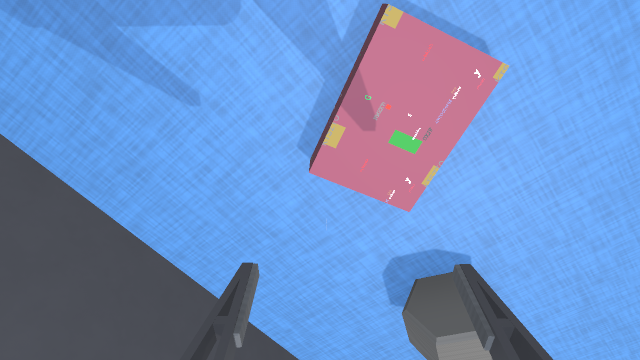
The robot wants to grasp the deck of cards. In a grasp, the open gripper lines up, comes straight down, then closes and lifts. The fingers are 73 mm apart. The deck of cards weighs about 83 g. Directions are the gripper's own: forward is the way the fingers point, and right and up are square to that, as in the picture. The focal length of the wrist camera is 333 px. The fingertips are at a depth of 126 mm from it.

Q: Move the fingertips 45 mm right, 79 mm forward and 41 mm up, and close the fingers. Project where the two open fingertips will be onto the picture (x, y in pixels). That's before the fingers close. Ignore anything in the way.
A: (363, 103) and (503, 102)

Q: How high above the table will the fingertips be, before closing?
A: 7 mm

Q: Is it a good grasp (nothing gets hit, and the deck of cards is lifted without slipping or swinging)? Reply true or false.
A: false

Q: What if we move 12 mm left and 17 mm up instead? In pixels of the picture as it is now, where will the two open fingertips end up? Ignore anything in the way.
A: (221, 232) and (427, 233)

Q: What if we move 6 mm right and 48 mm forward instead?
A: (288, 200) and (433, 201)

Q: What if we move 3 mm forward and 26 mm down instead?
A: (266, 309) and (439, 311)

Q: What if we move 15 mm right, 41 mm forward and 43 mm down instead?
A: (308, 273) and (442, 274)
